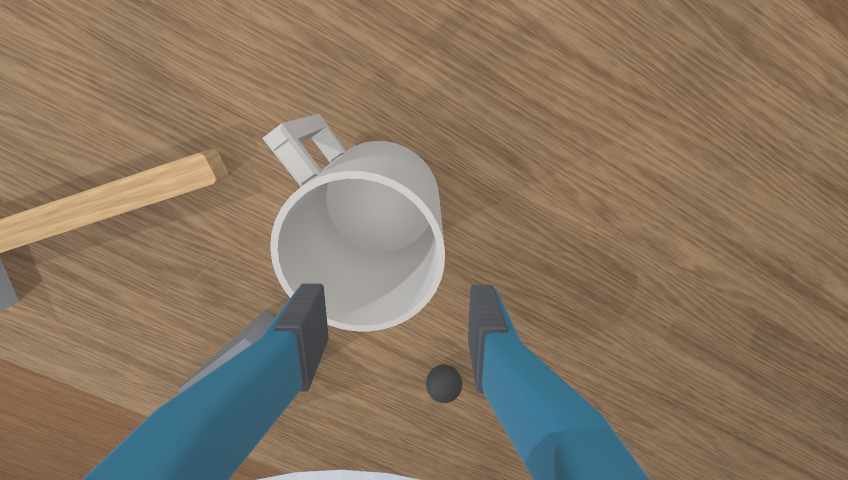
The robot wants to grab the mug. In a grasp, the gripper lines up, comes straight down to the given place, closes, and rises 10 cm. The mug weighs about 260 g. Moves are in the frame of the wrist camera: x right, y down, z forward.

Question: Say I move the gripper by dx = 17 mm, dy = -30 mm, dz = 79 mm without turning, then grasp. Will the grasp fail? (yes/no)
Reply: no

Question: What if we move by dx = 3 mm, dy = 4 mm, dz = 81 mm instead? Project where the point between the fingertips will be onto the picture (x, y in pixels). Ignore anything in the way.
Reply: (413, 293)

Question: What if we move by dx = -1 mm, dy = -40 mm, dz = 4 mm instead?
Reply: (395, 200)

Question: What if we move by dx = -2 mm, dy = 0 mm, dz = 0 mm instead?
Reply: (390, 312)

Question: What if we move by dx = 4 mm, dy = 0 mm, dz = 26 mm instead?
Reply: (411, 301)
